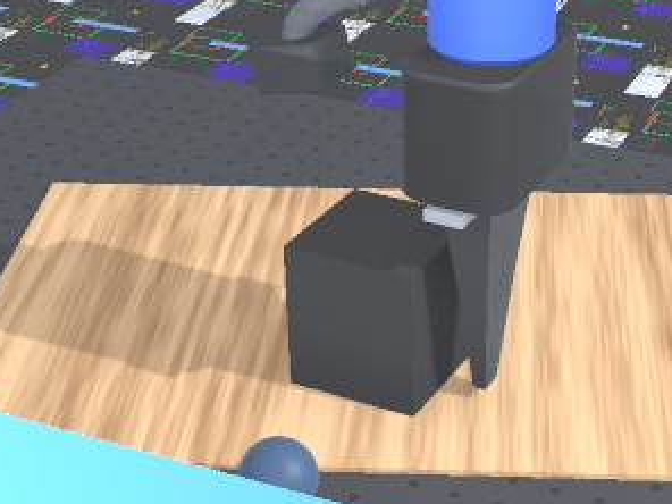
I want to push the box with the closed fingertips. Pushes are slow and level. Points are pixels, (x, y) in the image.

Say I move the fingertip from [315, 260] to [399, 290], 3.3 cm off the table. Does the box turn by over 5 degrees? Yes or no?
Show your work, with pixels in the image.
In the image, it goes mostly right.
The center of mass is at [383, 299]. Projected to the push's height, it's at [383, 308].
The push's line passes above the center of mass.
Pushing right, above the center of mass, turns it clockwise.
Answer: Yes
